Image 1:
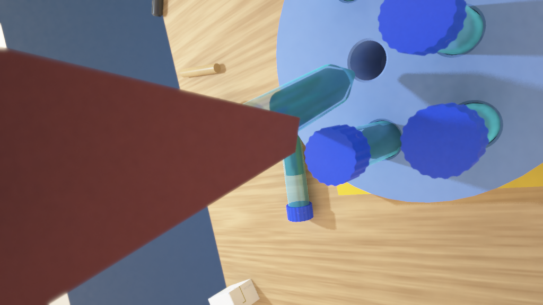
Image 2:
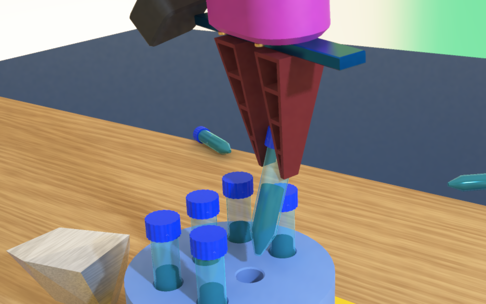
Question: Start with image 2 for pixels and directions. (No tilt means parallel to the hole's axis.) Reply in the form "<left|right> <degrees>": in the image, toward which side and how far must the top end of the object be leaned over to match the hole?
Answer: left 13.7
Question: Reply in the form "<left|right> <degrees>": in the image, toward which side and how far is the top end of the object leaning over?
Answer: right 13.7
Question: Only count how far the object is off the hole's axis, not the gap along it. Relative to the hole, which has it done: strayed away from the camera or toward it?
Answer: away
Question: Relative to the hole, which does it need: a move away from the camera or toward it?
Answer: toward
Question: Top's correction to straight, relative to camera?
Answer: 8.5° toward the camera.
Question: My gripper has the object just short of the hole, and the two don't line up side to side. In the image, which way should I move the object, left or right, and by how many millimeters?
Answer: Left, 5 mm
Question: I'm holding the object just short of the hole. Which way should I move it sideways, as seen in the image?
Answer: Left.
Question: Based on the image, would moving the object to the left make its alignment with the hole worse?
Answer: No
